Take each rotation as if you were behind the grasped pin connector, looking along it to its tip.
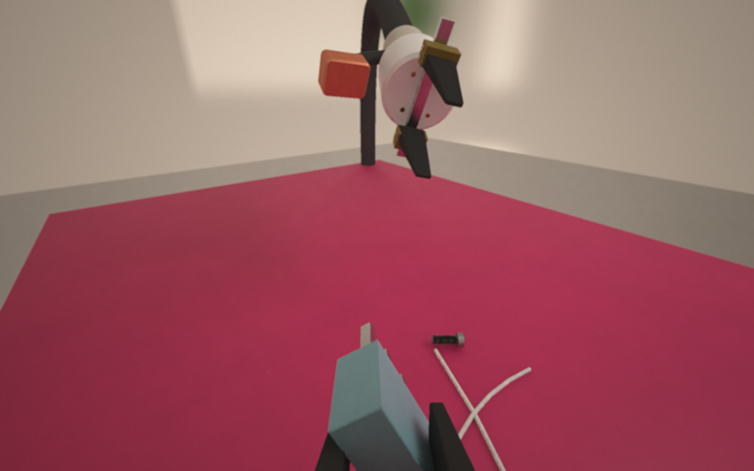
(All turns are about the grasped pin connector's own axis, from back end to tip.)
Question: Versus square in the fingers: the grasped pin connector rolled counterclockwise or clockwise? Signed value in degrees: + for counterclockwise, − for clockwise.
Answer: 28
